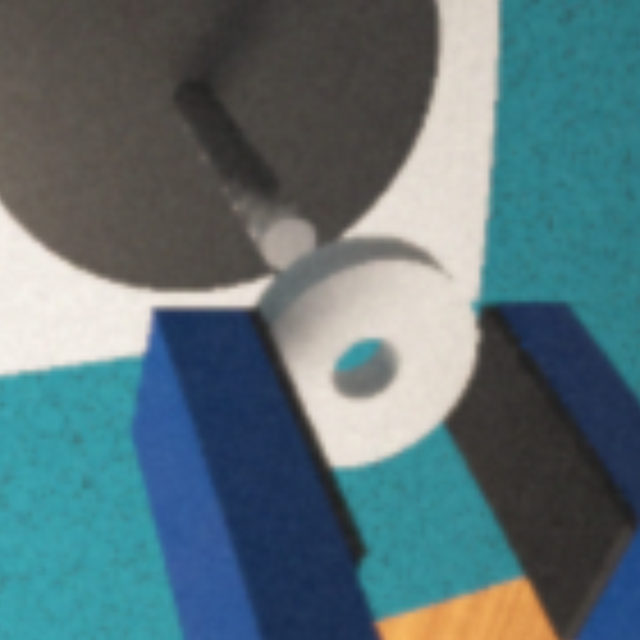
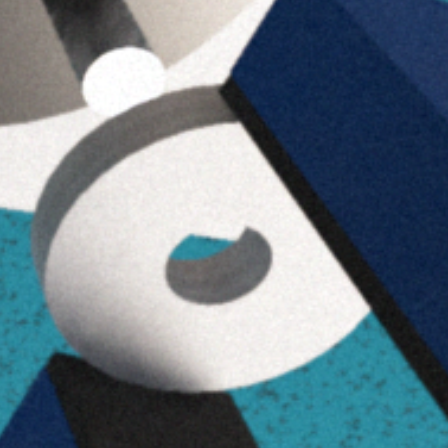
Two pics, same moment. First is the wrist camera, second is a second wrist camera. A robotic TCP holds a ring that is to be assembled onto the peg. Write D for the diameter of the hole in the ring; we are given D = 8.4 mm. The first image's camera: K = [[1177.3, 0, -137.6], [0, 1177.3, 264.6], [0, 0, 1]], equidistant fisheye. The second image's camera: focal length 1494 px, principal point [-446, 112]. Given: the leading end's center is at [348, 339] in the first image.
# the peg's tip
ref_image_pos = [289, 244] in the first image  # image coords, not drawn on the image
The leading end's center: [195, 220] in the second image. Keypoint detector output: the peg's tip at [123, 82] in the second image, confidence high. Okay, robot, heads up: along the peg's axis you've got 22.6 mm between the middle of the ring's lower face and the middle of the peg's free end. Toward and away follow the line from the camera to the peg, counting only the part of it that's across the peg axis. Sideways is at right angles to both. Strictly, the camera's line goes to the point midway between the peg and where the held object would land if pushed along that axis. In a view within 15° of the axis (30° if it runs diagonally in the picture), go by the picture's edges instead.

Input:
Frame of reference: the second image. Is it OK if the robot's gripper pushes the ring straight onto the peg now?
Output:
Yes. It's lined up and straight, so push it straight on.
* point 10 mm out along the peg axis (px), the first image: [313, 282]
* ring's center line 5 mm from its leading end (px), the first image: [363, 364]
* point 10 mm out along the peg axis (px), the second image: [151, 138]
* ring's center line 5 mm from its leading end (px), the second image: [214, 257]
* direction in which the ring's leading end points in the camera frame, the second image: [0.06, -0.53, 0.84]
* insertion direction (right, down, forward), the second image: [0.07, -0.53, 0.85]
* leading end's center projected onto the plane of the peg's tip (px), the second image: [126, 82]
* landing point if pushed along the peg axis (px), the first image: [289, 245]

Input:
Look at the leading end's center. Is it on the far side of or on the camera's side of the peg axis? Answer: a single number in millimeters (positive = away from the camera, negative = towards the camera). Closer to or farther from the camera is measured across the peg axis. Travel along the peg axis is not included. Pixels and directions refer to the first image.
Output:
0

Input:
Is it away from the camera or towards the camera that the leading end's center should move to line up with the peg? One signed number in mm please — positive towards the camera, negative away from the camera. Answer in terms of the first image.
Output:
0
